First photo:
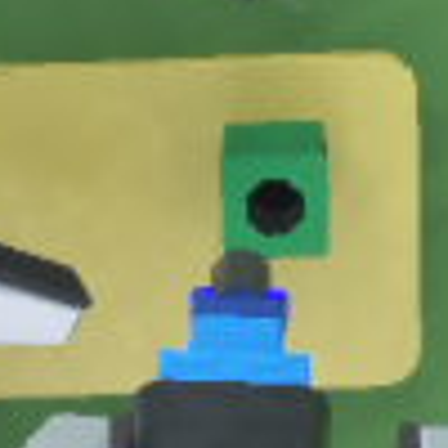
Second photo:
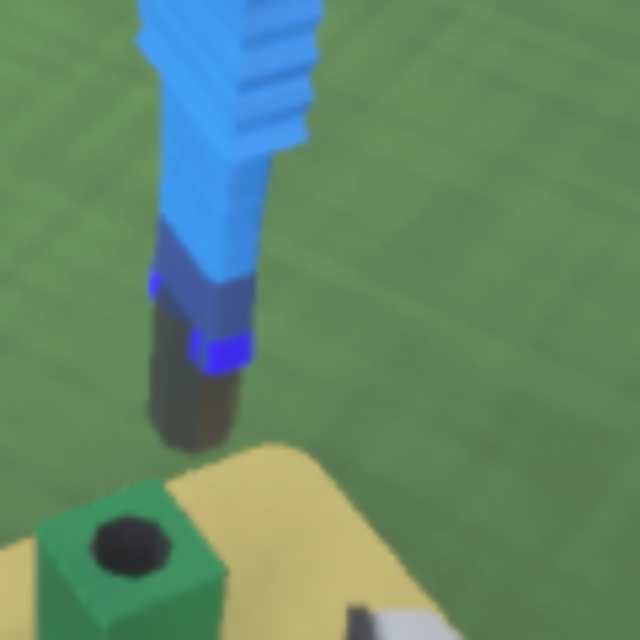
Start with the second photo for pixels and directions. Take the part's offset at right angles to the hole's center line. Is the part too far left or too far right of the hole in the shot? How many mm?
Right, 4.3 mm

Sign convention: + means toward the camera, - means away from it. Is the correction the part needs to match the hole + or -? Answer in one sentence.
The correction is -.

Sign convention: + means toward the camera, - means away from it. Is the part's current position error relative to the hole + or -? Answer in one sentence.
The error is +.

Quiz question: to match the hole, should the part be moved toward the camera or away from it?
Away from it
